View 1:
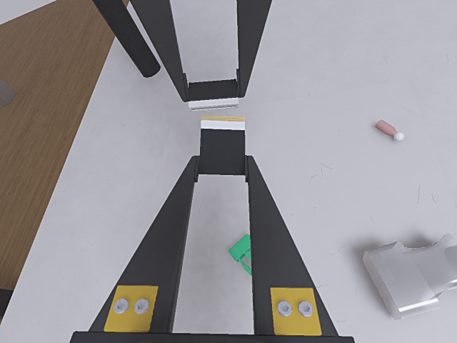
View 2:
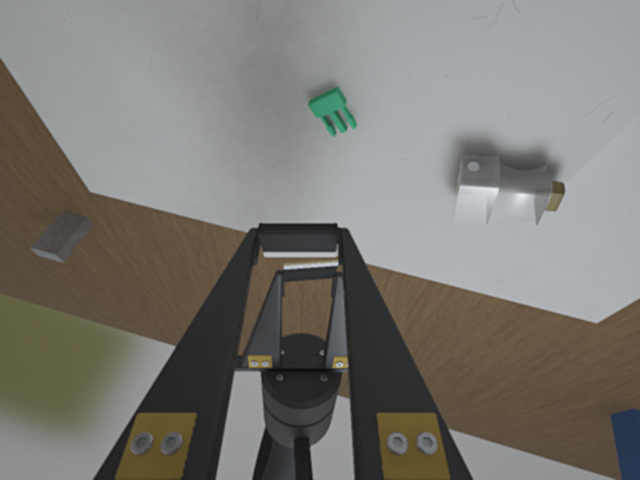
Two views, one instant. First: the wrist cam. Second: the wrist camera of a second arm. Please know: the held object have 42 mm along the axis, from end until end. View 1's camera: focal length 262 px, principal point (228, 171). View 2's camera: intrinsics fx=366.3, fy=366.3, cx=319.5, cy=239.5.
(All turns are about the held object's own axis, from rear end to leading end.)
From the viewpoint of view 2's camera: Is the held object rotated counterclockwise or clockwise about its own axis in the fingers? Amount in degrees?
counterclockwise, 6 deg

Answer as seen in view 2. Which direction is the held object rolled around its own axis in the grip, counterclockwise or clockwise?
counterclockwise

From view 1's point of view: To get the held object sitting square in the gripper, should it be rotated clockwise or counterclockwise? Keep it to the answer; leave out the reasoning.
counterclockwise
